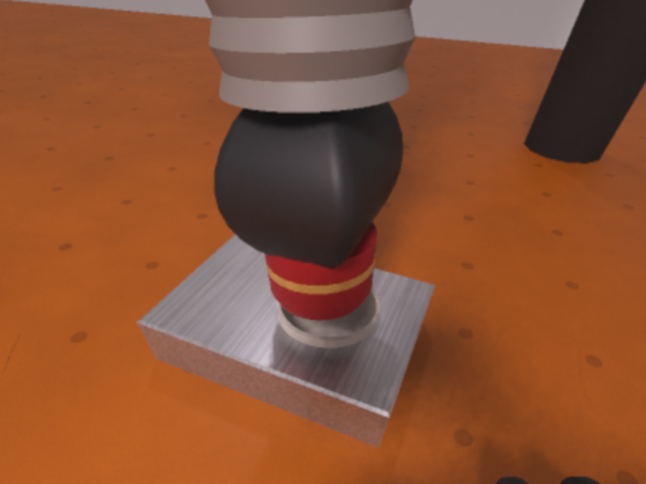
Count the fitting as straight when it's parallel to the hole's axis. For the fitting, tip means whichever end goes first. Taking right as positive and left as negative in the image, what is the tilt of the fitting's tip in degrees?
3°
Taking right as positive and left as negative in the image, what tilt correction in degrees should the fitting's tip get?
-3°
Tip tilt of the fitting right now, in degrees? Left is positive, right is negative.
-3°
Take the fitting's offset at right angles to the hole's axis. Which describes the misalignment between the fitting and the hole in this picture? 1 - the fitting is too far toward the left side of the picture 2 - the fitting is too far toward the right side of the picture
1
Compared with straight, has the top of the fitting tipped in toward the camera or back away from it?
It has tipped 3 degrees back away from the camera.
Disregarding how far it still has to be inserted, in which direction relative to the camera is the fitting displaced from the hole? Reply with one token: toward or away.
toward
